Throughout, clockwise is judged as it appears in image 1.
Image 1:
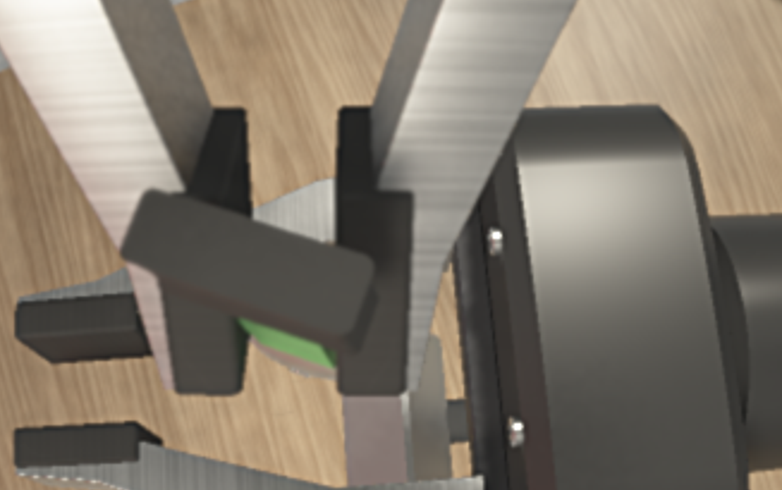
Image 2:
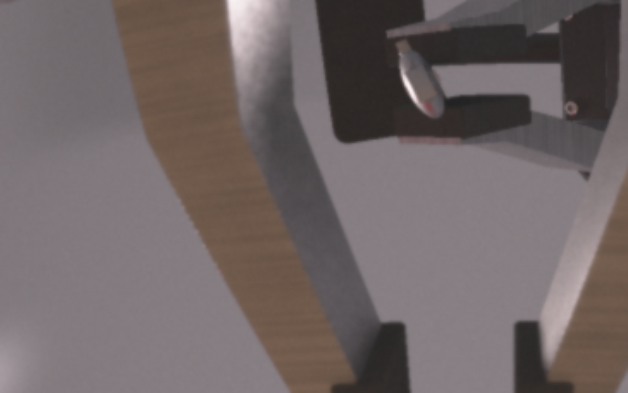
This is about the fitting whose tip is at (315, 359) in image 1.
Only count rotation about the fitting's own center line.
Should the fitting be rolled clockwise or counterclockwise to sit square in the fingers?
counterclockwise

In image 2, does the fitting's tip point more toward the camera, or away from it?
toward

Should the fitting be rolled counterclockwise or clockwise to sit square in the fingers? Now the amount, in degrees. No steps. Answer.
counterclockwise, 20 degrees
